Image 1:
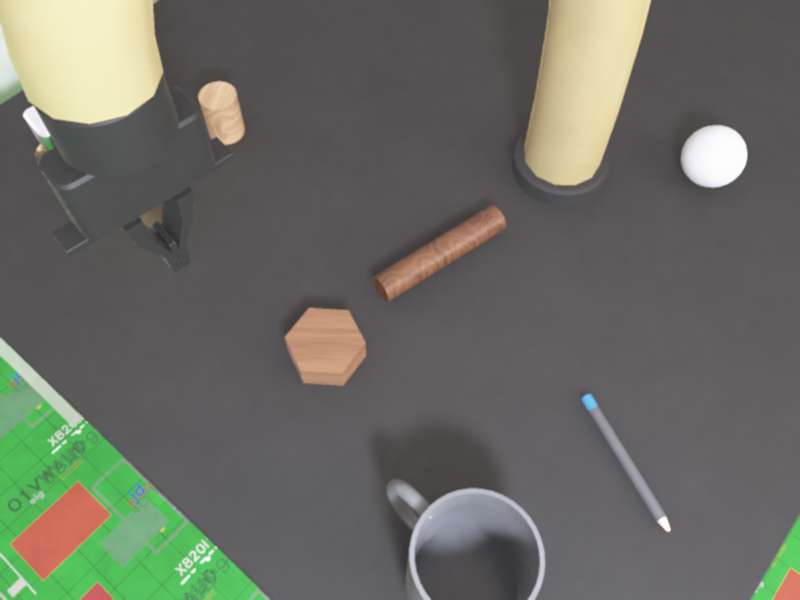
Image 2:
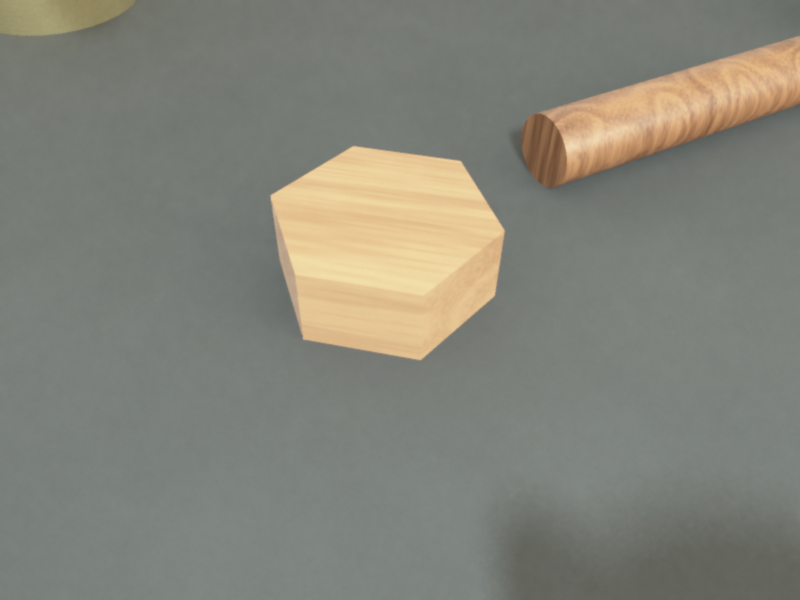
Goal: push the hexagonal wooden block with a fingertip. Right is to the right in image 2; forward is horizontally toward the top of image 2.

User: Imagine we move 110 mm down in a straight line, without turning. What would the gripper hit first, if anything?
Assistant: The table
